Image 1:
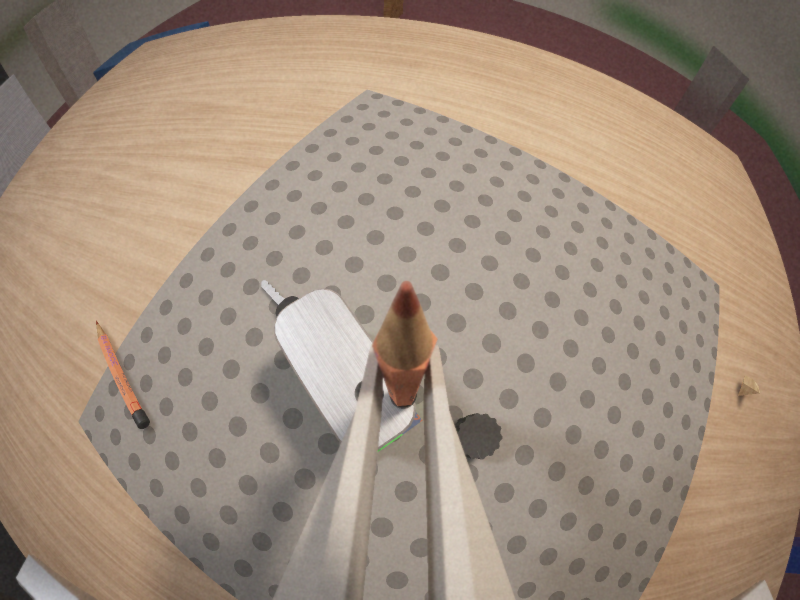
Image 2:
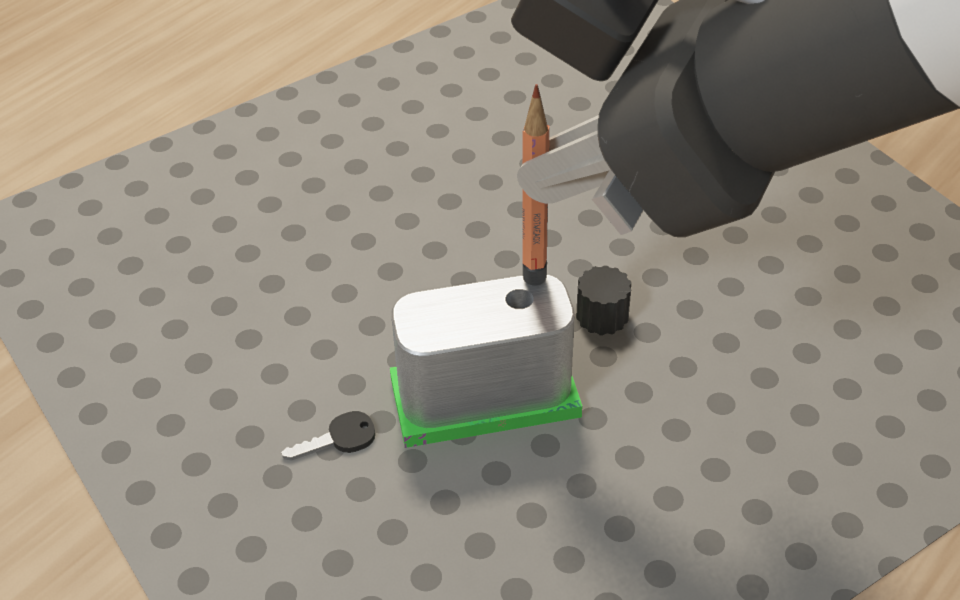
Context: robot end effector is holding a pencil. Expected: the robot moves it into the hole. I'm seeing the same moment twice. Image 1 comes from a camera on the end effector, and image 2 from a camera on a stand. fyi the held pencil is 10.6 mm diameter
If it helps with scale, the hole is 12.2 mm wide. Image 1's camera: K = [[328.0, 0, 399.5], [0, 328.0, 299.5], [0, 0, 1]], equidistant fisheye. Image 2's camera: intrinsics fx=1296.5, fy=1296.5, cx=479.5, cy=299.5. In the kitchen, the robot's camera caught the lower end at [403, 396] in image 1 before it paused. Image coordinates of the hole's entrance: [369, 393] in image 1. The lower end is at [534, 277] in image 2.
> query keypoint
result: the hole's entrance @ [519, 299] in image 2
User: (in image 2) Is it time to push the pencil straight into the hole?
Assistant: Not yet. Tilt the pencil's back end 2.4 degrees away from the camera, pivoting on its lower end. Move the pencil 0.0064 m left and 0.0124 m towards the camera. Then guide it straight in.
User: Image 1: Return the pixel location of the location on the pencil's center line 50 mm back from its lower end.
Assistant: [403, 377]
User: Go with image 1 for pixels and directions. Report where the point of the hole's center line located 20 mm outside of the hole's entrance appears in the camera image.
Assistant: [366, 386]
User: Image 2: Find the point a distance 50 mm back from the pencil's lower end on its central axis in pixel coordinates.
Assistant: [535, 194]
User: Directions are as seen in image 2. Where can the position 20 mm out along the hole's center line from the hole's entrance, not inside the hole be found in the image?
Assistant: [519, 265]
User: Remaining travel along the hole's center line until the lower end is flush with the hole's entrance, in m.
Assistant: 0.0003 m
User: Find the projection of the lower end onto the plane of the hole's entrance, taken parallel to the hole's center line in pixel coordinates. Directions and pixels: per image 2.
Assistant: [534, 278]
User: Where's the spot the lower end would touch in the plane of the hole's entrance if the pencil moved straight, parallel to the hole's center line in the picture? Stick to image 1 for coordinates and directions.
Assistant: [403, 396]
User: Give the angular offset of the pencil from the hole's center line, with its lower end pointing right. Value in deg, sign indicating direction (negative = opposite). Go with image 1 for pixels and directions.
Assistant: 2.3
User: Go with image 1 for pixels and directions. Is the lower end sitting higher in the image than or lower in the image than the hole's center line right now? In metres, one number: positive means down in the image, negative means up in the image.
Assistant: 0.0012
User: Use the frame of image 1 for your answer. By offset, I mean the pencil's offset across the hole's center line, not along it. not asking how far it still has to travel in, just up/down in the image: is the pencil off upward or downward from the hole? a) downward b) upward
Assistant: a
